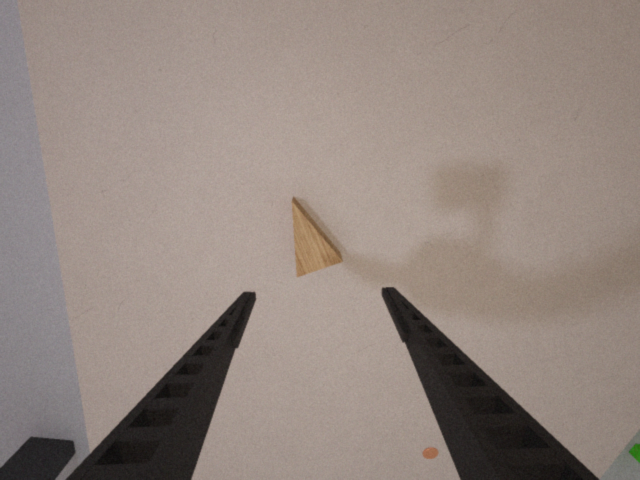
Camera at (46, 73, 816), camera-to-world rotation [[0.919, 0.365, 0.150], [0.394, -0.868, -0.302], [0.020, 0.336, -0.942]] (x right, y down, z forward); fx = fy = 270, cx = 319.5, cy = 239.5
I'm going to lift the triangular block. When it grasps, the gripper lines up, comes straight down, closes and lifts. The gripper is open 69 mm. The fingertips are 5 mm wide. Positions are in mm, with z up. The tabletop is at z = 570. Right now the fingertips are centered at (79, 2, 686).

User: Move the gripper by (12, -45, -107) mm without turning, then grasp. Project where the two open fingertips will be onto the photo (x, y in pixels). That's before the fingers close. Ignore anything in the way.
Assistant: (275, 279) and (345, 276)

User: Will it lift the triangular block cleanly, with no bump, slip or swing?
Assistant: No

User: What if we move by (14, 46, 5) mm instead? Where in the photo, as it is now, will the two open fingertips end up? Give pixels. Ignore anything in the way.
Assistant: (312, 234) and (452, 230)

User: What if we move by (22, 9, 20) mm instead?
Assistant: (297, 316) and (439, 311)

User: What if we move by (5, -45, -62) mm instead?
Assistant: (259, 301) and (343, 298)

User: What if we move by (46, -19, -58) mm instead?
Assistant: (318, 295) and (404, 293)
